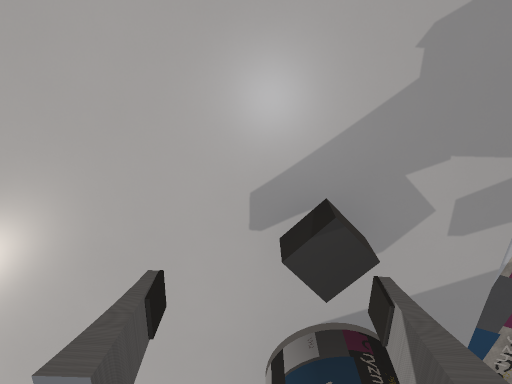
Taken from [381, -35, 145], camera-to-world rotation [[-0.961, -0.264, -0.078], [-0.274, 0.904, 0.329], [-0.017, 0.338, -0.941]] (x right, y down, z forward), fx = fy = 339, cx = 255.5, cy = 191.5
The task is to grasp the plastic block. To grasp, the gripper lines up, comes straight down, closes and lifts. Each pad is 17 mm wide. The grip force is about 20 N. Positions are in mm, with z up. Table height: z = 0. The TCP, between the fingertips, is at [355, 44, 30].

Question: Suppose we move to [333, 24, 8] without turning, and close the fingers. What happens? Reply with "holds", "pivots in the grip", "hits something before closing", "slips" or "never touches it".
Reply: holds

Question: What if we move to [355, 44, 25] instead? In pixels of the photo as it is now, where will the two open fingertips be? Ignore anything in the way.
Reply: [168, 280] and [366, 286]

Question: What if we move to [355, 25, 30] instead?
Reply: [174, 247] and [389, 253]

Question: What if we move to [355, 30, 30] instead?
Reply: [172, 257] and [384, 263]
